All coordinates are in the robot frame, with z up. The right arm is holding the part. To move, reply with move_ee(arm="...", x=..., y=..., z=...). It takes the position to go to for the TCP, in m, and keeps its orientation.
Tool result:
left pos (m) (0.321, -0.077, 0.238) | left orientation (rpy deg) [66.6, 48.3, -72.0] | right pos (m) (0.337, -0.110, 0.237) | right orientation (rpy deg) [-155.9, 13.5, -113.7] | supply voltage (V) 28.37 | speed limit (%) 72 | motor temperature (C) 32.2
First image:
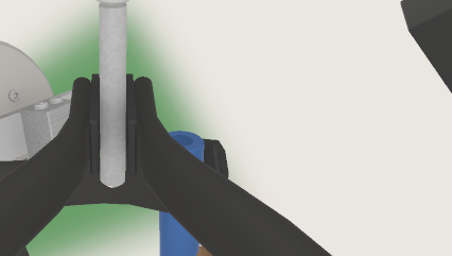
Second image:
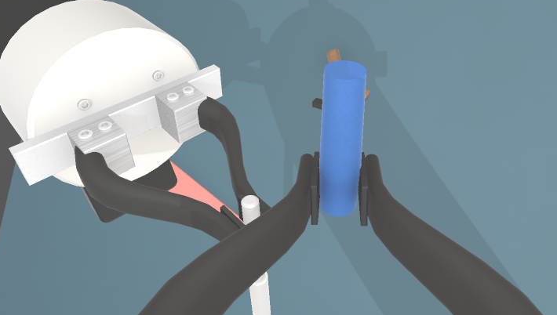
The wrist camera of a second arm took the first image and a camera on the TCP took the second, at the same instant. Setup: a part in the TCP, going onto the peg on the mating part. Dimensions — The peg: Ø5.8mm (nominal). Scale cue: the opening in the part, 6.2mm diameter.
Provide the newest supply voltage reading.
28.37 V
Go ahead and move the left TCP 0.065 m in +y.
move_ee(arm="left", x=0.321, y=-0.012, z=0.238)
